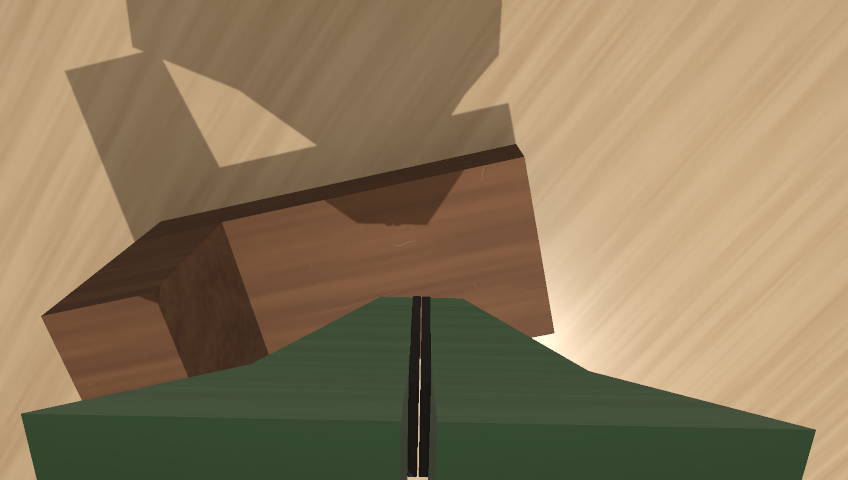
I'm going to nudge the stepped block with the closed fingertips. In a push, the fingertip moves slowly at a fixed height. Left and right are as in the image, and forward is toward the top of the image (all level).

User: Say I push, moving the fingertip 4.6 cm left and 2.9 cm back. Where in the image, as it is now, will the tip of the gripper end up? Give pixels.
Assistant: (170, 476)

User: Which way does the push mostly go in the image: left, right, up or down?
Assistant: left

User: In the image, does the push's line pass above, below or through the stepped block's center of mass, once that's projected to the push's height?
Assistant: Below it

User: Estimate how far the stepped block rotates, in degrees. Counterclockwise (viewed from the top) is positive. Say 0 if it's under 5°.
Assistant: -14

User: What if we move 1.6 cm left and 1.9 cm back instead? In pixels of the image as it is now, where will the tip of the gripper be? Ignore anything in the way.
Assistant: (334, 431)

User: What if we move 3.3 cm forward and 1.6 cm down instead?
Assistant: (421, 126)
